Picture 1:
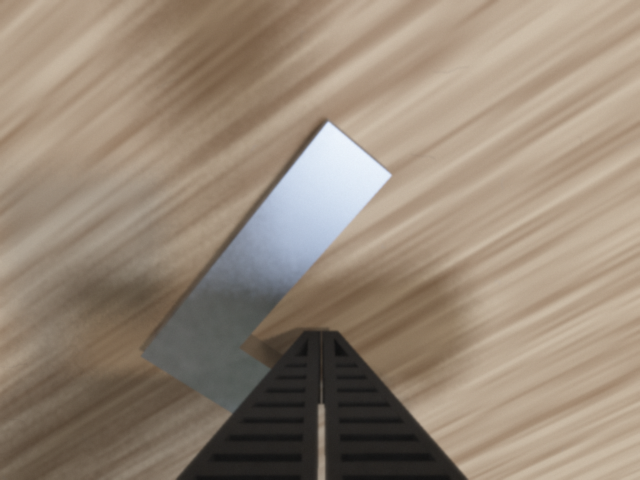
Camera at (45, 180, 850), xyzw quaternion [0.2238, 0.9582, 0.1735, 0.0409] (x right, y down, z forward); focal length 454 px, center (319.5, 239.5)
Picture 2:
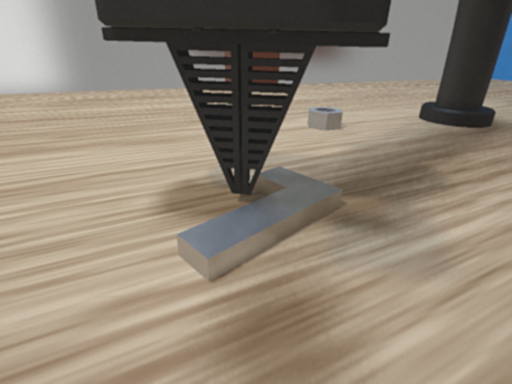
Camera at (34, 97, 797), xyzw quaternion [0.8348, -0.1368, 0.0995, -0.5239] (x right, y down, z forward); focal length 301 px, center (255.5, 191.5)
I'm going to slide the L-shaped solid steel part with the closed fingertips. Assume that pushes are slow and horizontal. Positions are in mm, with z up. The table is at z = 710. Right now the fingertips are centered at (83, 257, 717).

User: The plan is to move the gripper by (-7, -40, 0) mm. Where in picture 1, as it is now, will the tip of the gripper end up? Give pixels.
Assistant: (284, 230)

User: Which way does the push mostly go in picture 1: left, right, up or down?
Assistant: up

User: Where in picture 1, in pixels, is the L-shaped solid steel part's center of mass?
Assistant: (257, 292)

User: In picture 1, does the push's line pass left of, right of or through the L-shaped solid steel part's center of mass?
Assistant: Right of it

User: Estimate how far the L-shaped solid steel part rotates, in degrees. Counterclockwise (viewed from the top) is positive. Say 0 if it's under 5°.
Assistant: 19

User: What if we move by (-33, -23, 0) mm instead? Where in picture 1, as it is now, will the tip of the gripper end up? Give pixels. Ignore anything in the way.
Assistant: (382, 243)

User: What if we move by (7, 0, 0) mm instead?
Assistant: (302, 345)

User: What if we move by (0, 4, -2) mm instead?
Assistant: (326, 345)
